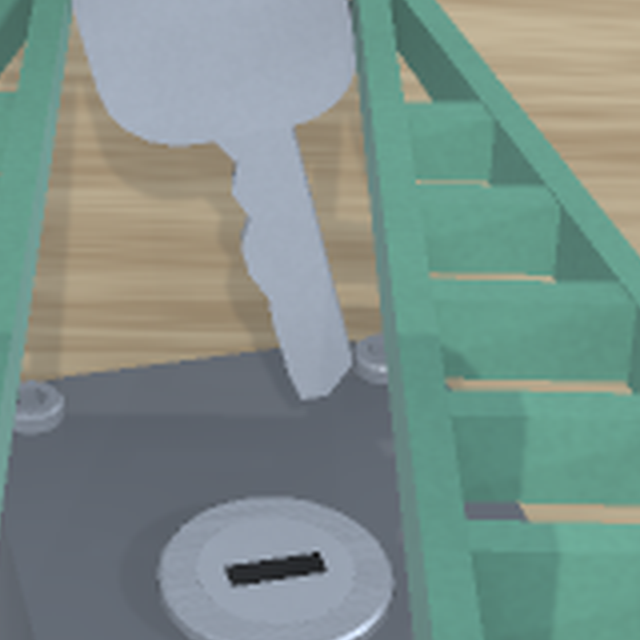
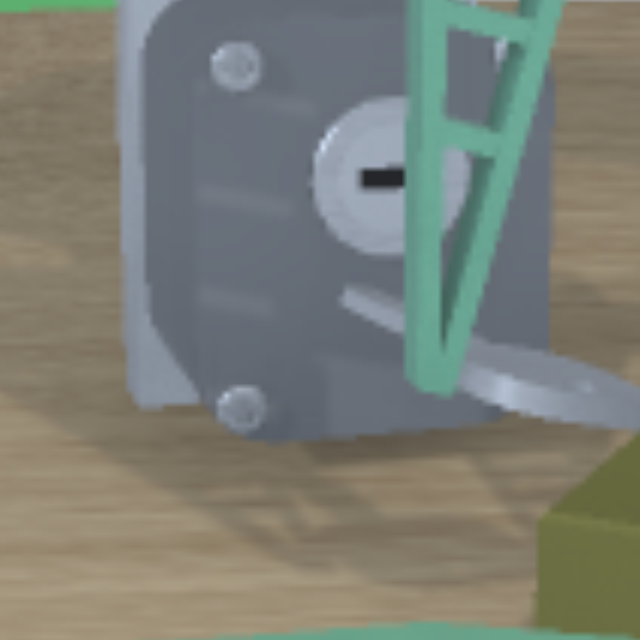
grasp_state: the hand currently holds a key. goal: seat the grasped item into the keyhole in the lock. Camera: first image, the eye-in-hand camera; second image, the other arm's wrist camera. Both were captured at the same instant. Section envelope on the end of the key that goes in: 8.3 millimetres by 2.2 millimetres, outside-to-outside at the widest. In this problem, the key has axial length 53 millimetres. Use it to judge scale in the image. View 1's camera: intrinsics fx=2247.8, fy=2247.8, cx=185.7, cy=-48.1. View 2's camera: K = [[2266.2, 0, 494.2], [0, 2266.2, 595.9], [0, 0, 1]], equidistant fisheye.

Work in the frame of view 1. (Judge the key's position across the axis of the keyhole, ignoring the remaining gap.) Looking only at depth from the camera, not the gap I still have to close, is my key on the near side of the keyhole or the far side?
It's on the far side.

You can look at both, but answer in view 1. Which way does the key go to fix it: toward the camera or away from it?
Toward the camera, 14.2 mm.

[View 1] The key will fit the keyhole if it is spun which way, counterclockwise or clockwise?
counterclockwise

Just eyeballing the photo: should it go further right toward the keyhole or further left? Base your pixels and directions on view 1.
It should go further left.

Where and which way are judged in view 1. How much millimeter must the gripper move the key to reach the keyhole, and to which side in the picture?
2.9 mm to the left

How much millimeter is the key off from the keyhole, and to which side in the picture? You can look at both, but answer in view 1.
2.9 mm to the right

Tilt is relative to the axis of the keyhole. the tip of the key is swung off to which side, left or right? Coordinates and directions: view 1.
right

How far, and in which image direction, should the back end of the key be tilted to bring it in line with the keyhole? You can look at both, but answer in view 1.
14° to the right

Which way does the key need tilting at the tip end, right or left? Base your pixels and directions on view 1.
Left

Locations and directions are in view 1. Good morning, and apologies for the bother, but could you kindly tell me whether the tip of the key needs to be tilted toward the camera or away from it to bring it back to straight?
Toward
